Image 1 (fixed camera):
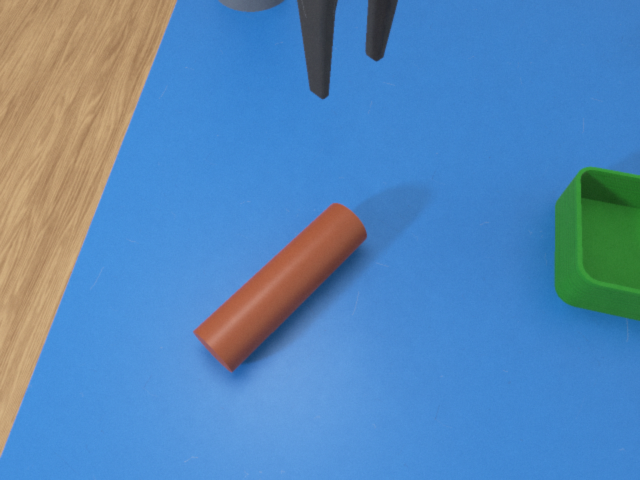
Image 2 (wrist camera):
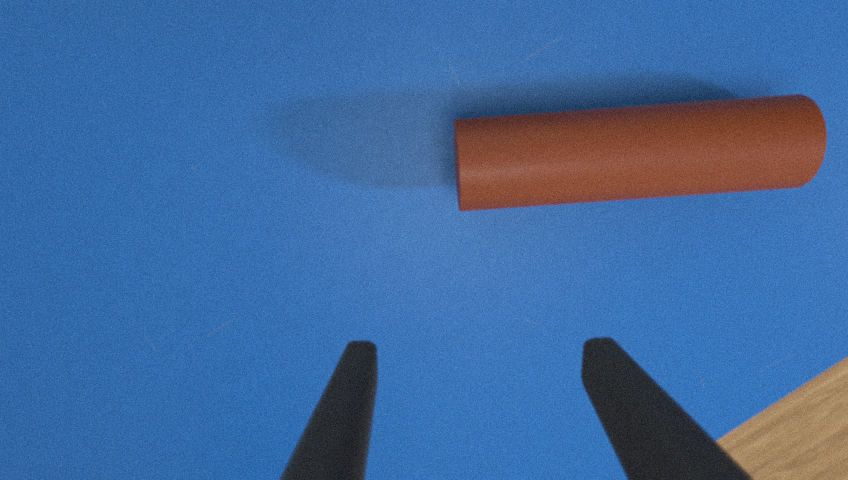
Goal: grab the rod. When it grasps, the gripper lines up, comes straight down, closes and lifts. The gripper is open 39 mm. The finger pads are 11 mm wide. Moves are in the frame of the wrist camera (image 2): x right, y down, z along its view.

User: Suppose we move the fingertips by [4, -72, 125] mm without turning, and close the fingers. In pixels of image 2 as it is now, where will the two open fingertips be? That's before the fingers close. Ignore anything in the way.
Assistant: [411, 125] and [503, 124]

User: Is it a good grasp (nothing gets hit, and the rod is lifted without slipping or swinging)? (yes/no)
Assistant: no

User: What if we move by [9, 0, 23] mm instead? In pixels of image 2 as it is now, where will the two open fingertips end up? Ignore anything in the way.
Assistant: [425, 340] and [592, 338]

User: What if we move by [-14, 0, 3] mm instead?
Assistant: [306, 359] and [505, 357]

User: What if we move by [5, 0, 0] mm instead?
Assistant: [405, 363] and [610, 360]

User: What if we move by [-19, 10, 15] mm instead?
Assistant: [296, 394] and [474, 392]

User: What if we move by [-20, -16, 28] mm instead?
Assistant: [304, 272] and [464, 270]

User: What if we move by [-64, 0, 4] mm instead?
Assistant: [57, 358] and [254, 356]
